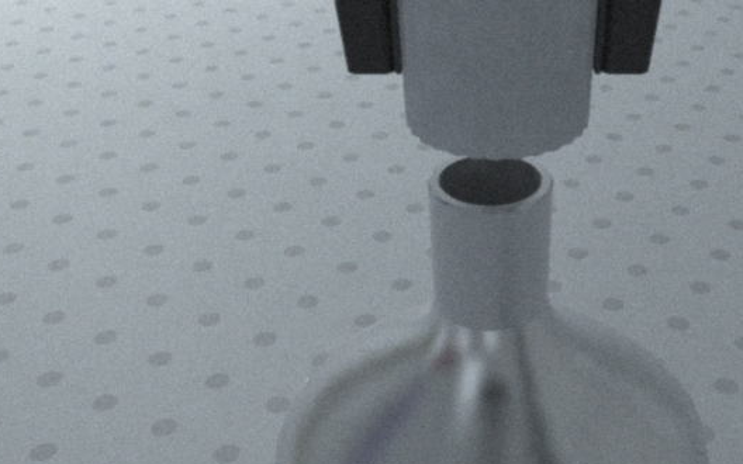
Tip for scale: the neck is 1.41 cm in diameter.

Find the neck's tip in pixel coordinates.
(490, 179)
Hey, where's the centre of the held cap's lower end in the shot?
(497, 116)
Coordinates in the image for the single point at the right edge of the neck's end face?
(553, 179)
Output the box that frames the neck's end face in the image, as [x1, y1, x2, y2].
[427, 149, 553, 211]
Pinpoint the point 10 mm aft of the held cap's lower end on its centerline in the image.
(497, 17)
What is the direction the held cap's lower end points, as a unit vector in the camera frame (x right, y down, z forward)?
[0.00, 0.72, 0.69]
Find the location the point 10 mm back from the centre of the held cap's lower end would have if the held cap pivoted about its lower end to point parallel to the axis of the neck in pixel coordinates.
(497, 17)
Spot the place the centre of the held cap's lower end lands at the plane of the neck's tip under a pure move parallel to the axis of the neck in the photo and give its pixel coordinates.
(497, 178)
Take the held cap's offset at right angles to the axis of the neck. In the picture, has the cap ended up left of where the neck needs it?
No
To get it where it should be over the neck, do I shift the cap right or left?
left
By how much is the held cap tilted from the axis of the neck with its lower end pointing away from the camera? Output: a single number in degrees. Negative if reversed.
0
